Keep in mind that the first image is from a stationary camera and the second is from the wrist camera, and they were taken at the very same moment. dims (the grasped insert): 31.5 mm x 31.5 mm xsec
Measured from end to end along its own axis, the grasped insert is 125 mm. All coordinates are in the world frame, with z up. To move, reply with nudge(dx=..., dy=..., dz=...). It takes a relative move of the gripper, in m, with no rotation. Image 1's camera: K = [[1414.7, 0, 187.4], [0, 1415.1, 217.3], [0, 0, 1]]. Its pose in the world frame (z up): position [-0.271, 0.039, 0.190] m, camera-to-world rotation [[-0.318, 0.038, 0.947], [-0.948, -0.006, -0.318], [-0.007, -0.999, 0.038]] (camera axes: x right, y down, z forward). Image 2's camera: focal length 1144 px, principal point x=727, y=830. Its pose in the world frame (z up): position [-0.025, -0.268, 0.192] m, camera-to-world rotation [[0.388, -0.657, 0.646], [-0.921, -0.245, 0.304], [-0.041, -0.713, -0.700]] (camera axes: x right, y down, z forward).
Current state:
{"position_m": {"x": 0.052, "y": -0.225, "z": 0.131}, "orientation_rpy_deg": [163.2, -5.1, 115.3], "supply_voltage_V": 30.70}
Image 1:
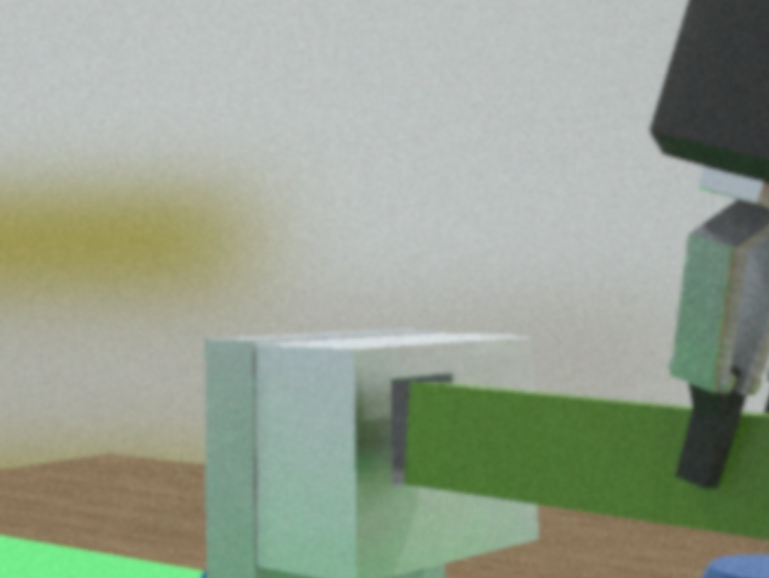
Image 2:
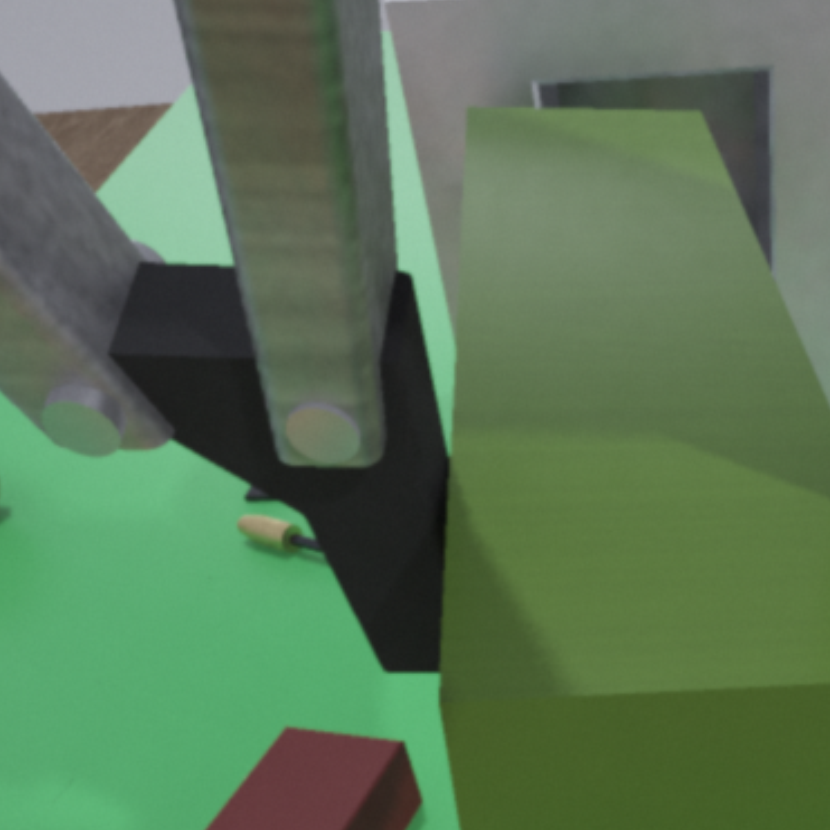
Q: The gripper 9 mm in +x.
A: nudge(dx=0.009, dy=0.000, dz=0.000)
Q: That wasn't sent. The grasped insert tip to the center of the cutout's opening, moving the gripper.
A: nudge(dx=0.015, dy=-0.005, dz=0.000)
